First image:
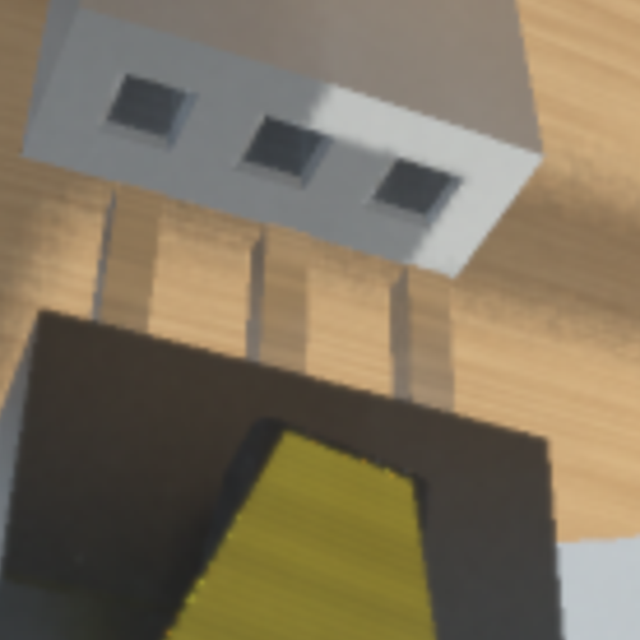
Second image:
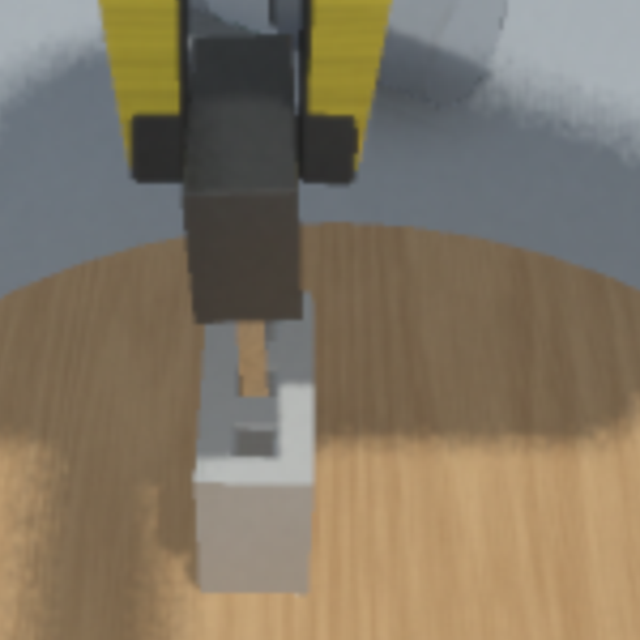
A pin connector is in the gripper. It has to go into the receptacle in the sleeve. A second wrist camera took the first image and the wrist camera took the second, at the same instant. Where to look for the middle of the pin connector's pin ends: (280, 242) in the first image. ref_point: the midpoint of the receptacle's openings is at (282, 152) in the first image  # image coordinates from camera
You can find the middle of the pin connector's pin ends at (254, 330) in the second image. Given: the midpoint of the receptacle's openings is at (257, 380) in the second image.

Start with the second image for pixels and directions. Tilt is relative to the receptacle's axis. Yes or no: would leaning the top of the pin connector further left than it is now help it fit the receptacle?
no
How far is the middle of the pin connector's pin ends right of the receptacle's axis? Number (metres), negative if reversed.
-0.0003
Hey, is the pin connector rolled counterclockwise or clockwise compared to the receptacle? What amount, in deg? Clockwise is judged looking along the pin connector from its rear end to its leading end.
1° counterclockwise
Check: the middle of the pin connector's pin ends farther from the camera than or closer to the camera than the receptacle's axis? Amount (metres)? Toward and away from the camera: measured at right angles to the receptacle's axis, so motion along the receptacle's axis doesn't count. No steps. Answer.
0.0000 m
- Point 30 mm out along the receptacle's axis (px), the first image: (286, 628)
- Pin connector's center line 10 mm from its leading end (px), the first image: (273, 396)
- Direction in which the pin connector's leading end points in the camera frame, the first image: [-0.01, -0.85, 0.53]
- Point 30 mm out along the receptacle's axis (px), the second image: (258, 128)
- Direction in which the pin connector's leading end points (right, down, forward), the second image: [0.05, 0.63, 0.77]
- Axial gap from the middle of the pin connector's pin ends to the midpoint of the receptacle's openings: 0.0068 m
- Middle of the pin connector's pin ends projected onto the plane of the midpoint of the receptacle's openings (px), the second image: (254, 380)
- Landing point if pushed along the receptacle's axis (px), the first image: (280, 155)
